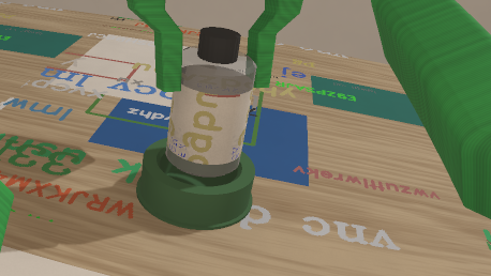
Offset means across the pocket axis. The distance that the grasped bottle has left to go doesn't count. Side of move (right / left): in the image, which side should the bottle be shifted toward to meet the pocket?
Left
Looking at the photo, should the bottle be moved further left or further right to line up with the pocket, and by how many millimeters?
Further left, 1.1 mm
